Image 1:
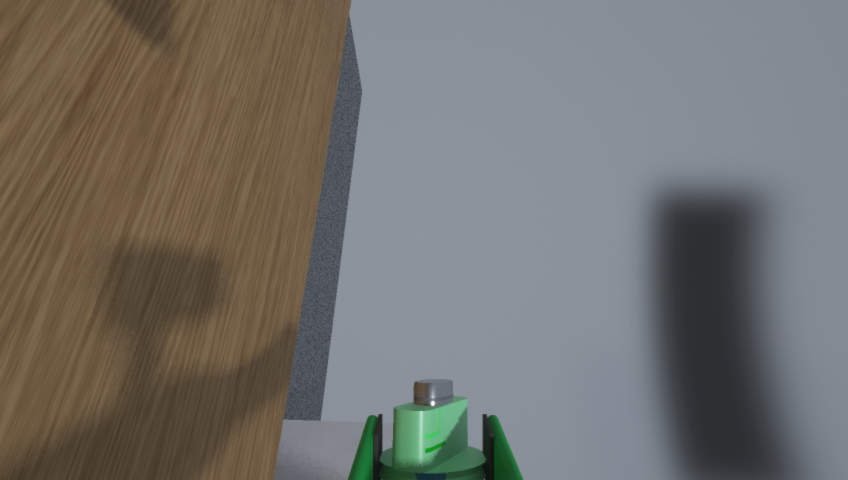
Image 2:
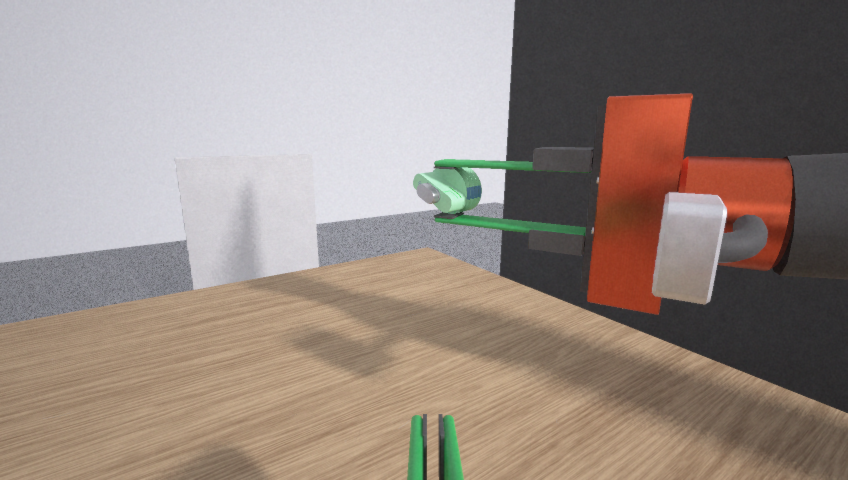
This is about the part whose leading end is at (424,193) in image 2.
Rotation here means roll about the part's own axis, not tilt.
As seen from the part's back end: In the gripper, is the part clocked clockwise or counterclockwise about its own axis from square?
counterclockwise
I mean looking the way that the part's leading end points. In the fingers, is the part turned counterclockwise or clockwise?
counterclockwise
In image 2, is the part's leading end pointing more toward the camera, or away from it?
toward
